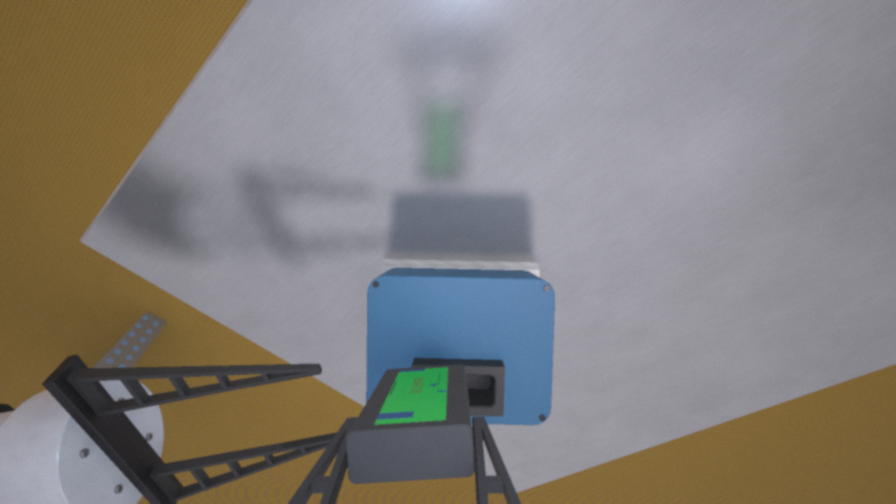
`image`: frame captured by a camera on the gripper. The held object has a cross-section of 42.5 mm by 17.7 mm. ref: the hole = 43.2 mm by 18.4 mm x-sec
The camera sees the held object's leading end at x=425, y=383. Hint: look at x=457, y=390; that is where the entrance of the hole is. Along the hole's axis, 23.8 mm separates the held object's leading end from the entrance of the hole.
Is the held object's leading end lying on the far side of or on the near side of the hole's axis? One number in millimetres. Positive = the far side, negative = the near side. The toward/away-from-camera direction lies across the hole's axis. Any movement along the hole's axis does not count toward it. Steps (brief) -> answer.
Tip at x=425, y=383, hole at x=457, y=390
Gap along the axis ≈ 23.8 mm
Pushed straight in, it lands at x=428, y=368
Its miss has a component of 20.1 px to the near side
Scale that way ≈ 1.68 px/mm
Offset = 20.1 / 1.68 = 12.0 mm
Answer: -12.0

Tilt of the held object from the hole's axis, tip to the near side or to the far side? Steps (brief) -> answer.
Tip at x=425, y=383
50 mm back along its center line: x=417, y=419
If it were straight, that would be at x=417, y=428
The difference has a component of 9.2 px to the near side
At about 2.39 px/mm, that's 9.2 / 2.39 = 3.8 mm
Its back end leans asin(3.8 / 50) = 4° that way, so its tip points to the far side
Answer: far side

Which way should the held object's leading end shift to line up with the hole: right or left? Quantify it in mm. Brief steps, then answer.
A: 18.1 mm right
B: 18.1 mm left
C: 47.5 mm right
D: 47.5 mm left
Tip at x=425, y=383, hole at x=457, y=390
Gap along the axis ≈ 23.8 mm
Pushed straight in, it lands at x=428, y=368
Its miss has a component of 30.9 px left
Scale that way ≈ 1.71 px/mm
Offset = 30.9 / 1.71 = 18.1 mm
Answer: A

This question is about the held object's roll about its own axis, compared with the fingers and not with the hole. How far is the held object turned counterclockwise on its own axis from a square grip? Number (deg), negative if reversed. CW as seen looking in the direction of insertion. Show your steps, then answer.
Across its tip, its midline runs from x=386, y=385 to x=465, y=380
Square in the fingers, that would run from x=386, y=383 to x=465, y=382
So it's rolled about 3° counterclockwise
Answer: +3

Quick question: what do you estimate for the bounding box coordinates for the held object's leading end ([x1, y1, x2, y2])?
[385, 364, 466, 401]

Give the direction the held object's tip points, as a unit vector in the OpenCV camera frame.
[0.01, 0.02, 1.00]

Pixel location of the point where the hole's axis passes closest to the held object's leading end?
x=458, y=408

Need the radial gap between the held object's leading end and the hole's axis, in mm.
21.6 mm
